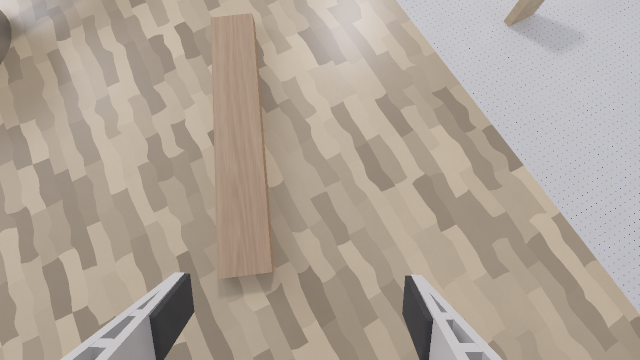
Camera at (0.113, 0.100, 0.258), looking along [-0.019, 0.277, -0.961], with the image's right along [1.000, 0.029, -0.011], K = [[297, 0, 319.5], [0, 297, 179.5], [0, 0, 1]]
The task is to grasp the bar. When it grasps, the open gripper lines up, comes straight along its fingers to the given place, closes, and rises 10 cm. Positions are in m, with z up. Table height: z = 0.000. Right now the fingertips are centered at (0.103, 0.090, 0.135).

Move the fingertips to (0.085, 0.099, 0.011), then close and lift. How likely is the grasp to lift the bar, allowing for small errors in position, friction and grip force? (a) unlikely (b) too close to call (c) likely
a

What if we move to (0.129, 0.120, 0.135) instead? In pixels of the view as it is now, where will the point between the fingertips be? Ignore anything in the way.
(362, 216)

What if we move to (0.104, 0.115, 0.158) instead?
(298, 220)
